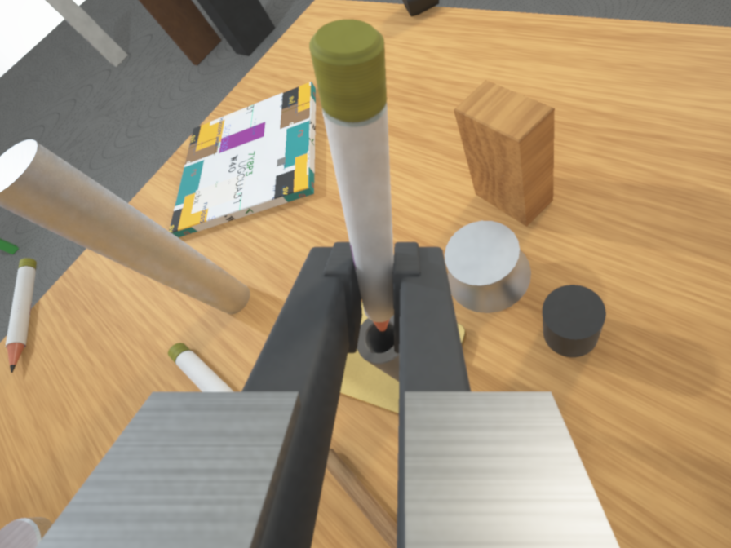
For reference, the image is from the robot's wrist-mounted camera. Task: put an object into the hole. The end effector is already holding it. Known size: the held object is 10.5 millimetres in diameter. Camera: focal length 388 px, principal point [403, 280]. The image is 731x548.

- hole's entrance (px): [380, 336]
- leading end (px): [382, 332]
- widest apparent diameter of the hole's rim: 34 px
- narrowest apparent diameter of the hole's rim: 29 px
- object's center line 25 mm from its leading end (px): [379, 303]
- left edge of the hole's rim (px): [365, 338]
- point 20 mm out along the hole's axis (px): [358, 318]
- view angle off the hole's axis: 29 degrees
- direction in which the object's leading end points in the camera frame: [0.00, 0.49, 0.87]
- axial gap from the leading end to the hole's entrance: 1.2 mm
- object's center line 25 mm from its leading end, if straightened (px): [354, 308]
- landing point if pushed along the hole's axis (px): [384, 333]

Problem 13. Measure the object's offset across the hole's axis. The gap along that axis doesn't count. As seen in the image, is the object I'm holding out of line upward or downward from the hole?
upward

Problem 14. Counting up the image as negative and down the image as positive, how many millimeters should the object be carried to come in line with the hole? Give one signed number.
+1.1 mm

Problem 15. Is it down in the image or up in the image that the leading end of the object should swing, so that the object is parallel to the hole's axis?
up

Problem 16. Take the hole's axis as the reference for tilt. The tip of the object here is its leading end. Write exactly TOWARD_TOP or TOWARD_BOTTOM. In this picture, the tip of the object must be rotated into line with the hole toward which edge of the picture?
TOWARD_TOP

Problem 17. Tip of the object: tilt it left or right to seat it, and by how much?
Right by 18°
